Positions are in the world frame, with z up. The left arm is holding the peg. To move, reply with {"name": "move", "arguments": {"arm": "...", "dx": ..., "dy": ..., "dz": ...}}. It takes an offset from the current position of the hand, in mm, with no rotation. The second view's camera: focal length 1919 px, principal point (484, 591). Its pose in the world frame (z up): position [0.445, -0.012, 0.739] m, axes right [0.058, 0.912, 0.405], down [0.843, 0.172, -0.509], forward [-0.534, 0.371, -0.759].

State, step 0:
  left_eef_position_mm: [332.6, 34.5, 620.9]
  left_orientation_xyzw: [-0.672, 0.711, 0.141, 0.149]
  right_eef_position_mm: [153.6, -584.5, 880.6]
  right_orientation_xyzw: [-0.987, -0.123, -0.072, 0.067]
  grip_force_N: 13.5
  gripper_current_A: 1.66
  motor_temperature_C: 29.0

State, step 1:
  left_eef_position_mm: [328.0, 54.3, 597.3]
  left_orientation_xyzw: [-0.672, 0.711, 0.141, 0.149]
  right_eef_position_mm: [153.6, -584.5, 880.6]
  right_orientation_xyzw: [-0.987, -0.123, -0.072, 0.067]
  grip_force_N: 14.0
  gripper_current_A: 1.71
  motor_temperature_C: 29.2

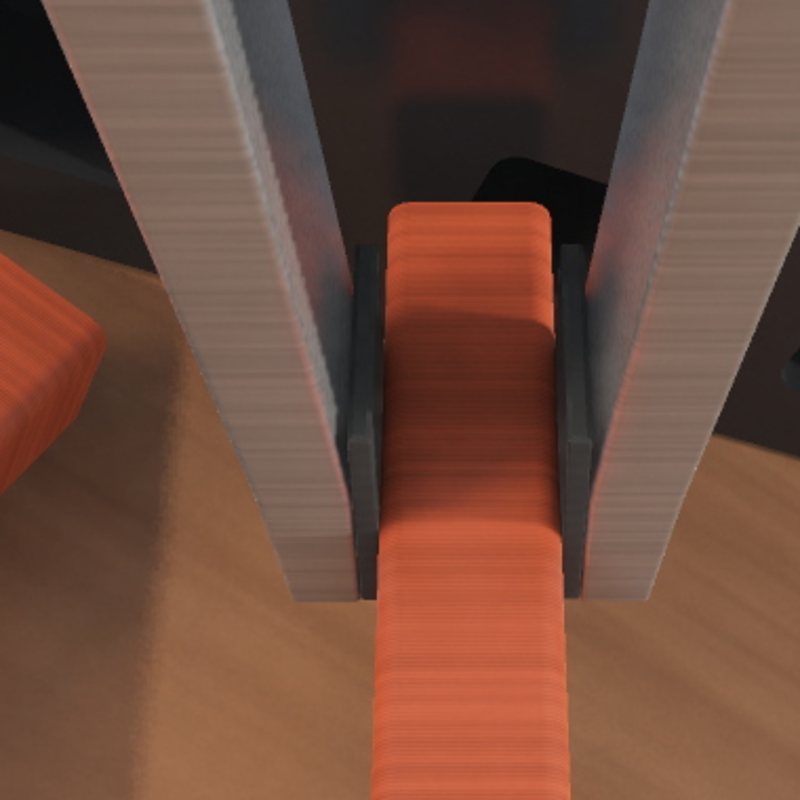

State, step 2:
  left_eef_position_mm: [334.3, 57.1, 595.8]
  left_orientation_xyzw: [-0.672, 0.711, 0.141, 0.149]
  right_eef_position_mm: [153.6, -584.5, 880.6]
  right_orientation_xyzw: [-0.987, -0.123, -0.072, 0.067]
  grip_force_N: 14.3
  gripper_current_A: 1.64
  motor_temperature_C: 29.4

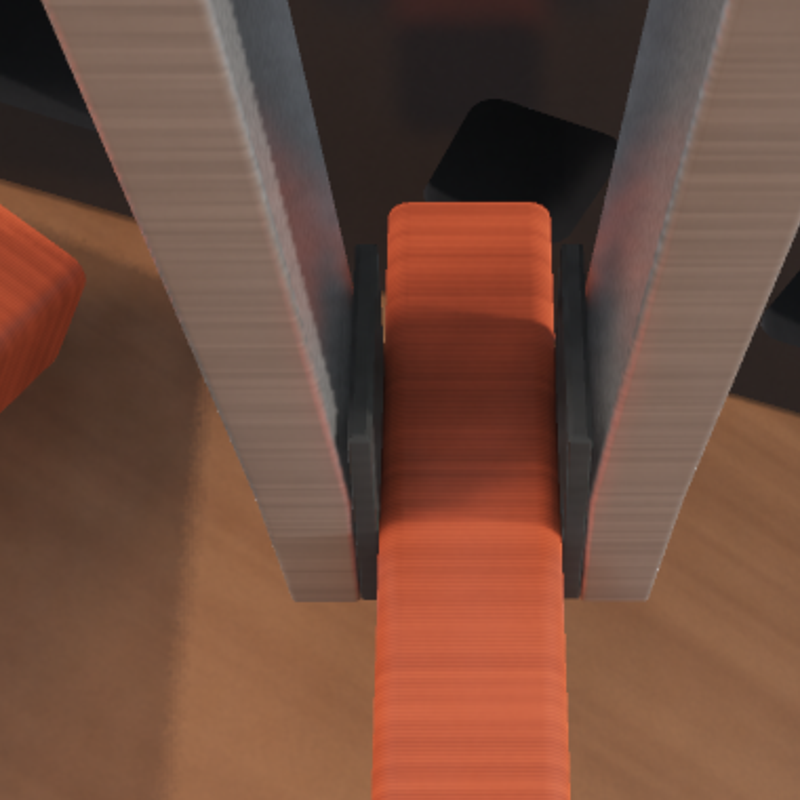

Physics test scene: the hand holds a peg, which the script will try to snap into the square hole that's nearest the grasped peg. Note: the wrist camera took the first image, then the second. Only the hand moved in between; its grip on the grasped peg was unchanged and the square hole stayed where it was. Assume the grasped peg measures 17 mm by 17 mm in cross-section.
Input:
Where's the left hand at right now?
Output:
[334.3, 57.1, 595.8]
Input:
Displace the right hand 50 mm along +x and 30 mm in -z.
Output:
{"name": "move", "arguments": {"arm": "right", "dx": 50.0, "dy": 0.0, "dz": -30.0}}
